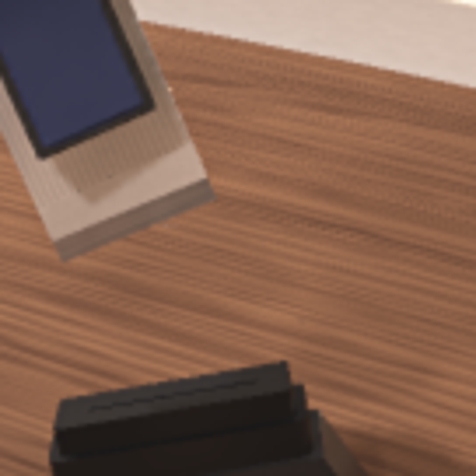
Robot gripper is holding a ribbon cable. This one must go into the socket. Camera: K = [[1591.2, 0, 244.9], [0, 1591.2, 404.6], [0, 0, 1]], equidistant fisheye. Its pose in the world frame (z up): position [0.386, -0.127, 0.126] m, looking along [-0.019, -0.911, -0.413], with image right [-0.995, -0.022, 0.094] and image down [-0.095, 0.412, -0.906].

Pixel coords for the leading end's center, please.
(139, 230)
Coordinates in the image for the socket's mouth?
(171, 394)
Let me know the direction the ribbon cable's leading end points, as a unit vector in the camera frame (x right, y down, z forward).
[0.39, 0.86, 0.33]
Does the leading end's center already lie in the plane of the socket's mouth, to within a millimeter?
no
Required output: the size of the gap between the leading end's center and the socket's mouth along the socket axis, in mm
26.9 mm
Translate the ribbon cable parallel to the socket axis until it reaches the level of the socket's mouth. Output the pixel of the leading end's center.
(171, 379)
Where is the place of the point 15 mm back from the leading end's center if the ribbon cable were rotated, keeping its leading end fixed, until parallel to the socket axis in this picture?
(120, 143)
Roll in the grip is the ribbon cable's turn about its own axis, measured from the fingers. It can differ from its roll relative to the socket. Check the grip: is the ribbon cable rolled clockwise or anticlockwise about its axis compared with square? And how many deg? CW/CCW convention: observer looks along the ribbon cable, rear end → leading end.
clockwise, 8°
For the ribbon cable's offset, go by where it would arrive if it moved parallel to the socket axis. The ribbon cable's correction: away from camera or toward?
Toward the camera.
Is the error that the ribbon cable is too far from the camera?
Yes
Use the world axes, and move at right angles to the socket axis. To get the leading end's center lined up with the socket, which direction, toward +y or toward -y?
+y
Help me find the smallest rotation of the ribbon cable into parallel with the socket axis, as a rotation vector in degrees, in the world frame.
[-3, -12, 1]
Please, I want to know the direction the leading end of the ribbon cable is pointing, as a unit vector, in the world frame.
[-0.47, 0.05, -0.88]
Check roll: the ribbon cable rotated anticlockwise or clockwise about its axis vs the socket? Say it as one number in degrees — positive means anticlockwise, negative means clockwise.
1
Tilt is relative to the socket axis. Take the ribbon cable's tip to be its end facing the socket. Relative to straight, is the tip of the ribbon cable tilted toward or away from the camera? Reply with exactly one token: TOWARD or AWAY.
TOWARD
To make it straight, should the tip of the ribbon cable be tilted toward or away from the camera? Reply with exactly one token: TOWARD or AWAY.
AWAY
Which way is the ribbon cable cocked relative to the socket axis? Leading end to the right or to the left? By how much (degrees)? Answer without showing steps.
right, 12°
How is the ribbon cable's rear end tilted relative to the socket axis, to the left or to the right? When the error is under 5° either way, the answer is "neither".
left
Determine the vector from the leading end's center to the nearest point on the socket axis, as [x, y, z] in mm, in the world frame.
[-0.4, 6.3, 0.1]
